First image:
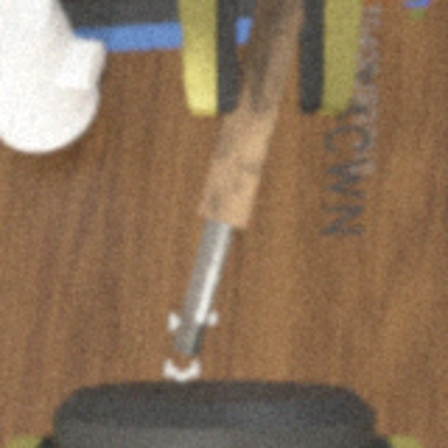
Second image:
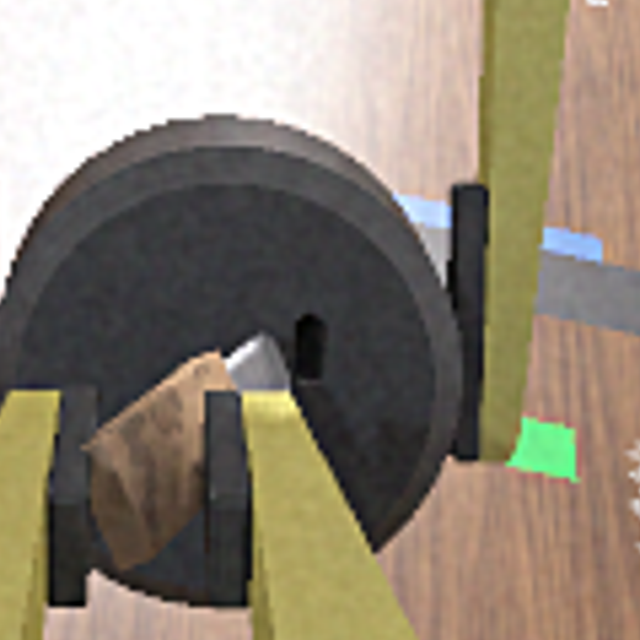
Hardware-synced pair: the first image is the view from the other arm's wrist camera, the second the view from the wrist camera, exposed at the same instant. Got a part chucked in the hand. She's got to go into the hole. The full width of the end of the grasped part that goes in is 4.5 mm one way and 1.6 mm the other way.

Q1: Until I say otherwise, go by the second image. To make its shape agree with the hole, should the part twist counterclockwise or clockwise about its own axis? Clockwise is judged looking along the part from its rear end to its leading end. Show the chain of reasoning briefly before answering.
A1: Across its leading end, its midline runs from (259, 333) to (285, 392)
Matched to the hole, that would run from (273, 331) to (271, 394)
So it's rolled about 26° counterclockwise
=> Clockwise

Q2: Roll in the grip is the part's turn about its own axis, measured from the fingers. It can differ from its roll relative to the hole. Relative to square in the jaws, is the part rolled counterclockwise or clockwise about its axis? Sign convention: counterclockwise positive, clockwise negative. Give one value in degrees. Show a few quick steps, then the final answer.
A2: Across its leading end, its midline runs from (259, 333) to (285, 392)
Square in the fingers, that would run from (273, 331) to (271, 395)
So it's rolled about 26° counterclockwise
=> +26

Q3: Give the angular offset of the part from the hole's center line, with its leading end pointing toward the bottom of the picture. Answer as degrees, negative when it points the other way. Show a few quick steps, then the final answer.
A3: Leading end at (272, 363)
30 mm back along its center line: (156, 466)
If it were straight, that would be at (297, 500)
The difference has a component of 29.1 px toward the top of the picture
At about 16.8 px/mm, that's 29.1 / 16.8 = 1.7 mm
Its rear end leans asin(1.7 / 30) = 3° that way, so its leading end points toward the bottom of the picture
=> +3

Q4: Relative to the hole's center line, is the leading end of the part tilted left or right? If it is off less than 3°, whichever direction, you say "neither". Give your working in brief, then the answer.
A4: Leading end at (272, 363)
30 mm back along its center line: (156, 466)
If it were straight, that would be at (297, 500)
The difference has a component of 140.7 px left
At about 17.5 px/mm, that's 140.7 / 17.5 = 8.0 mm
Its rear end leans asin(8.0 / 30) = 15° that way, so its leading end points right
=> Right
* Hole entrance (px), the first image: (158, 392)
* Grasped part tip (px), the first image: (185, 352)
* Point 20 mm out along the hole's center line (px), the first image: (156, 196)
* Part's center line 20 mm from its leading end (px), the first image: (237, 161)
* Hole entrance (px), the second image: (309, 349)
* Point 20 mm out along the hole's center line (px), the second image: (329, 430)
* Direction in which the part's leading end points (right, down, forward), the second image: [0.25, -0.21, 0.94]
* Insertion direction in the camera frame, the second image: [-0.02, -0.28, 0.96]
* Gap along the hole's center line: 4.2 mm
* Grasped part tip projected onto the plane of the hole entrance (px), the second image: (269, 348)
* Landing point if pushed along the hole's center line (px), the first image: (185, 392)

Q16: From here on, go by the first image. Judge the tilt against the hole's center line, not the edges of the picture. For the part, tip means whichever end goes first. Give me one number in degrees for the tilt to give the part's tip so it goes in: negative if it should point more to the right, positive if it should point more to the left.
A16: -15°

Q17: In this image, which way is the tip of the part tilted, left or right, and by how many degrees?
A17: Left, 15 degrees
